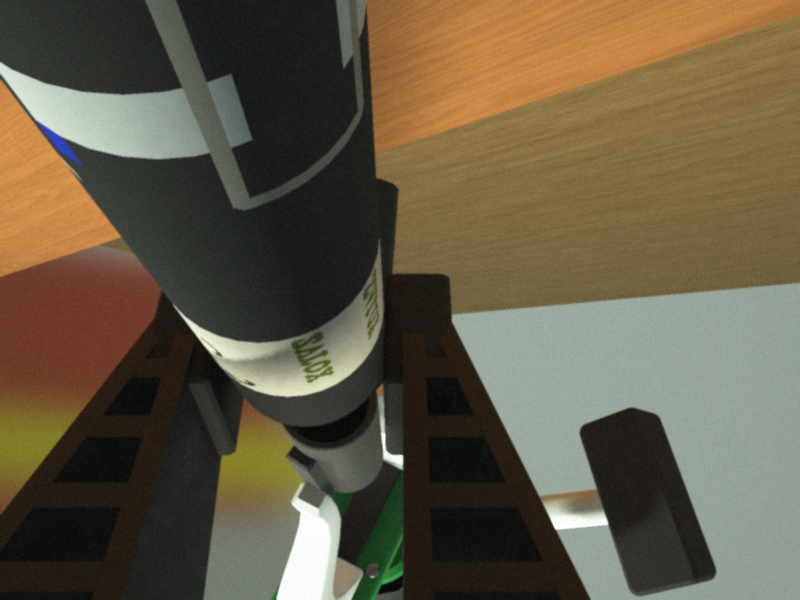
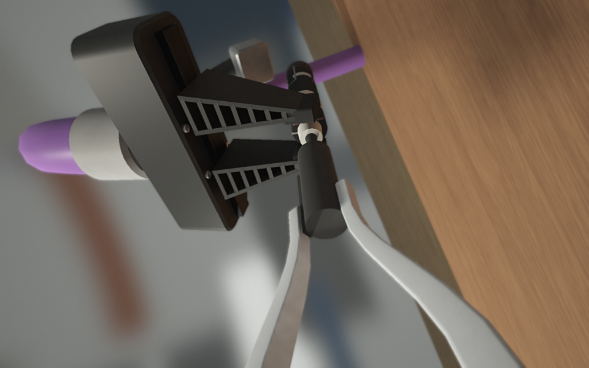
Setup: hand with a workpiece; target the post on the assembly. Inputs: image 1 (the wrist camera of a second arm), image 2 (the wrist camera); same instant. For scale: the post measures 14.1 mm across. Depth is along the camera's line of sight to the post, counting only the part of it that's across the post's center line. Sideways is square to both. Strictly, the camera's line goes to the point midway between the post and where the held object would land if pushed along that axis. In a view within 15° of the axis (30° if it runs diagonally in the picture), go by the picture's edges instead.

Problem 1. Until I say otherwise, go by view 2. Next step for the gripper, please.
It's lined up and straight, so guide it straight on.
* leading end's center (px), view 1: (326, 399)
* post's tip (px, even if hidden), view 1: (320, 383)
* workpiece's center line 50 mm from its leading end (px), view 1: (346, 454)
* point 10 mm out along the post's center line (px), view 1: (326, 399)
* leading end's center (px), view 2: (314, 154)
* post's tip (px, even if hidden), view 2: (312, 144)
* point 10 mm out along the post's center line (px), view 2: (314, 154)
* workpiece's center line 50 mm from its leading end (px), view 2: (327, 223)
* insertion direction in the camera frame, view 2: [-0.05, -0.62, 0.78]
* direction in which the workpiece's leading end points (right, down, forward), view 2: [-0.05, -0.62, 0.78]
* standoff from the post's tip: 9.8 mm
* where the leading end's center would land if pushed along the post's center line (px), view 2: (312, 144)
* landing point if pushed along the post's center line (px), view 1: (320, 383)
